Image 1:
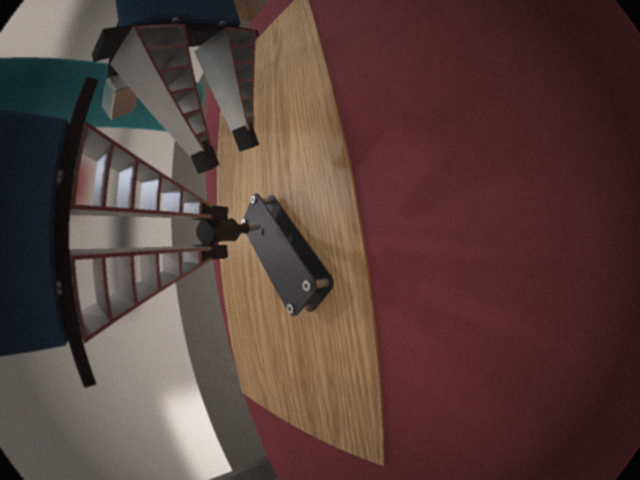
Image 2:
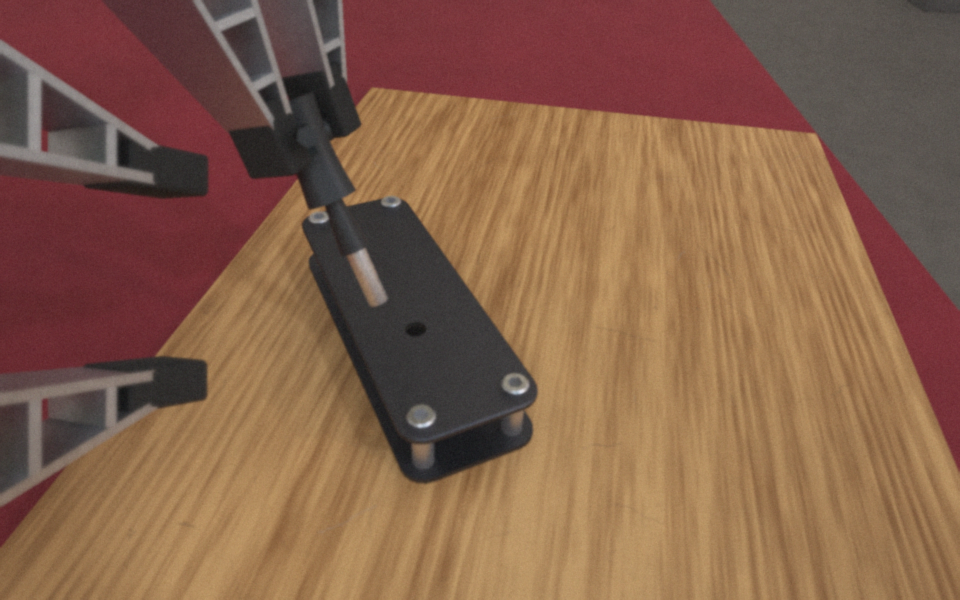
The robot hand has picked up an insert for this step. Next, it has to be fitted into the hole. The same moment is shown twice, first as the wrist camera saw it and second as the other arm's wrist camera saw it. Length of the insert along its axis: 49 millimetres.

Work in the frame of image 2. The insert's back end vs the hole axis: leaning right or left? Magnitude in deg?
Left, 18°
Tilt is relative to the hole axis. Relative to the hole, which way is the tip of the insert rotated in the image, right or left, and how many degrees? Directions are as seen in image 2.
Right, 18 degrees
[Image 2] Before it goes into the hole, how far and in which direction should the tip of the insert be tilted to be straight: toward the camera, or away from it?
20° away from the camera
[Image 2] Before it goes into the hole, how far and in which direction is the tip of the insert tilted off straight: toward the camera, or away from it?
20° toward the camera
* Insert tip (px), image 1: (258, 226)
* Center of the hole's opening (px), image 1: (263, 232)
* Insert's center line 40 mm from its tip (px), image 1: (216, 231)
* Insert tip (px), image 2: (378, 301)
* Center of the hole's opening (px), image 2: (415, 329)
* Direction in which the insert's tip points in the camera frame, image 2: [0.33, 0.86, 0.38]
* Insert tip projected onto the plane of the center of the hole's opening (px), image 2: (381, 328)
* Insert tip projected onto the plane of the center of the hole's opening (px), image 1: (269, 227)
